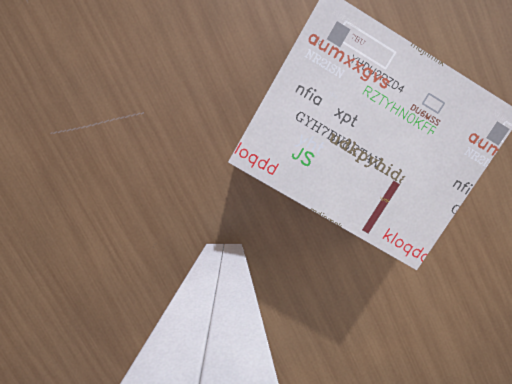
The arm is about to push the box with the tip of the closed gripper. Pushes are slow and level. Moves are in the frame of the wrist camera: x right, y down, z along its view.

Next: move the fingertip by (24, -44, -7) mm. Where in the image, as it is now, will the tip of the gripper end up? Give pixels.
(286, 134)

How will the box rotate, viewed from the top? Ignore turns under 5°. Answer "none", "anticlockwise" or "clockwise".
clockwise
